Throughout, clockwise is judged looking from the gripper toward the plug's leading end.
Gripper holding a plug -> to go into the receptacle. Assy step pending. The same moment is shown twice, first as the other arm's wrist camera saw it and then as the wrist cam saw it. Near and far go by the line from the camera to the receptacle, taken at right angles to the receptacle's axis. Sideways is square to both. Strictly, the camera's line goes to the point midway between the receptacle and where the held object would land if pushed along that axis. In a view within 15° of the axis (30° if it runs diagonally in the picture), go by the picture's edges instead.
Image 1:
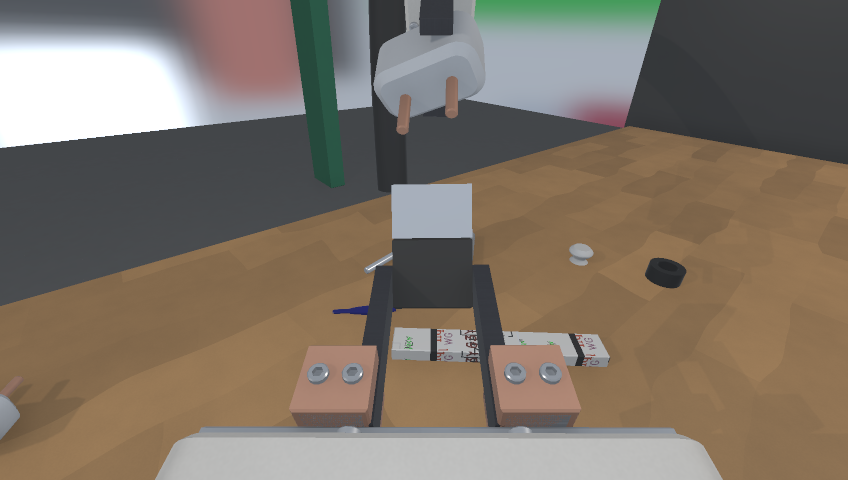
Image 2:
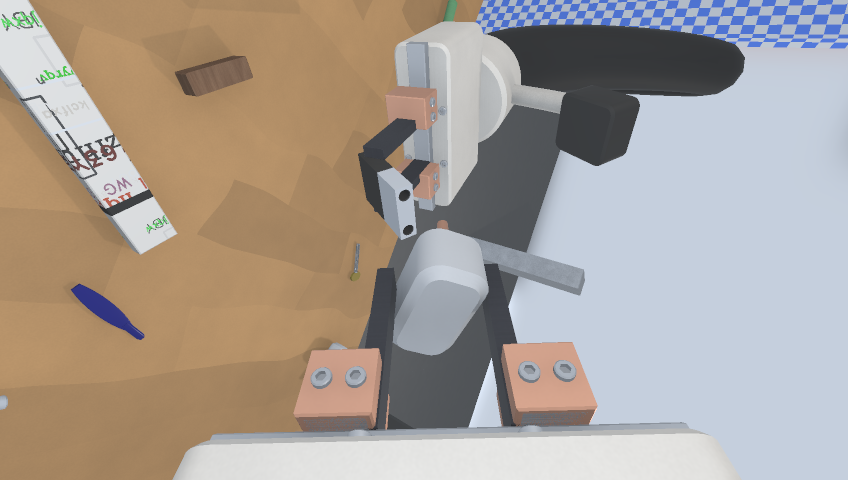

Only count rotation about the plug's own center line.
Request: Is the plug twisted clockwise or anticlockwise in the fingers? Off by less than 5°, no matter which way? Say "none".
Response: Clockwise
